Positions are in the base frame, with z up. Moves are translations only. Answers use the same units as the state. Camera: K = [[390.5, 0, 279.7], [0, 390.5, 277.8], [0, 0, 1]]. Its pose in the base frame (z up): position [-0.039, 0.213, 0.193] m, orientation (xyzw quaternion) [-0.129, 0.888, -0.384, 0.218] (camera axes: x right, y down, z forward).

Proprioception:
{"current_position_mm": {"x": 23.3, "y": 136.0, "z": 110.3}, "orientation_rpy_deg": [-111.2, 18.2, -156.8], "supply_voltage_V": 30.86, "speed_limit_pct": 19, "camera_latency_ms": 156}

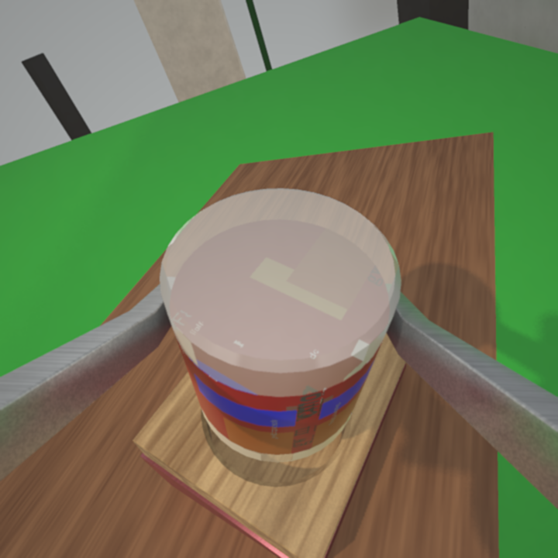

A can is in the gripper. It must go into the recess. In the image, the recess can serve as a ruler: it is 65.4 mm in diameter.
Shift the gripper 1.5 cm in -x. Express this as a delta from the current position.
{"x": -15.0, "y": 0.0, "z": 0.0}
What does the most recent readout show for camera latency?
156 ms
